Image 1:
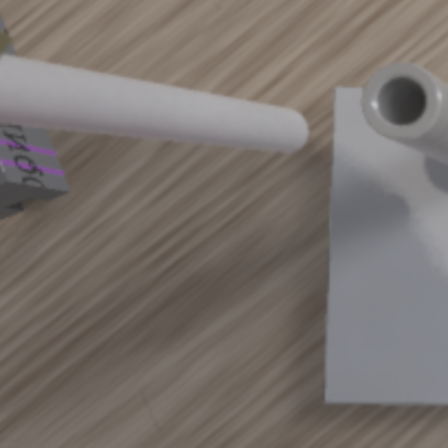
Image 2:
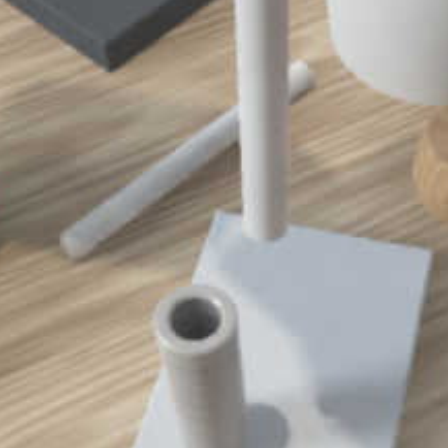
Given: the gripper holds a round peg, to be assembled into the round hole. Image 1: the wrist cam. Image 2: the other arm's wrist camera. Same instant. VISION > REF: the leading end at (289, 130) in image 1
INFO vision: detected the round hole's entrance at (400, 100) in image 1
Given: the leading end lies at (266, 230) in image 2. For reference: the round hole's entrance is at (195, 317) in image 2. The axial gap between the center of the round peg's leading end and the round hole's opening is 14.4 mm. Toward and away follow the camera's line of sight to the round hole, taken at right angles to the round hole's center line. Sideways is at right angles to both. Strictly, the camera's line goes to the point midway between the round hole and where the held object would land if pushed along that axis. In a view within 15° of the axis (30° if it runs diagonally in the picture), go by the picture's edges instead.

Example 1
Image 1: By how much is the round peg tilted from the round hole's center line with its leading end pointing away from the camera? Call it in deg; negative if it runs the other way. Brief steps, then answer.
Leading end at (289, 130)
30 mm back along its center line: (143, 109)
If it were straight, that would be at (140, 76)
The difference has a component of 15.5 px toward the camera
At about 8.75 px/mm, that's 15.5 / 8.75 = 1.8 mm
Its rear end leans asin(1.8 / 30) = 3° that way, so its leading end points away from the camera
Answer: 3
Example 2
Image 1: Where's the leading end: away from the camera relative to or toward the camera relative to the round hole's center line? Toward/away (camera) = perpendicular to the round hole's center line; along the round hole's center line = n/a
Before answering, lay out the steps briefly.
Image 1: leading end at (289, 130), round hole at (400, 100)
Image 2: leading end at (266, 230), round hole at (195, 317)
Let g be the gap along the axis, d the offset away from image 1's camera, and s the offset downward in image 1
s ≈ 11.4 mm
In image 1 it looks 10.8 mm out along the axis: 0.45 g + 0.89 d - 0.07 s = 10.8
In image 2 it looks 10.9 mm out along the axis: 0.55 g - 0.61 d + 0.57 s = 10.9
Solving: g = 14.4 mm, d = 5.8 mm
Answer: away
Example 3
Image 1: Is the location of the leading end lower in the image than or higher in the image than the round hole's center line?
lower
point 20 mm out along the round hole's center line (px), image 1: (338, 66)
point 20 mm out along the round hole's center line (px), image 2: (182, 239)
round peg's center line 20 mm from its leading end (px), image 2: (264, 124)
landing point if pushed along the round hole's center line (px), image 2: (269, 286)
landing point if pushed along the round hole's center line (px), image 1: (338, 149)
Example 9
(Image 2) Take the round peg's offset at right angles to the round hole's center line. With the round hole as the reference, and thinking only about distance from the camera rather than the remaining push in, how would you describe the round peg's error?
Further from the camera than the target
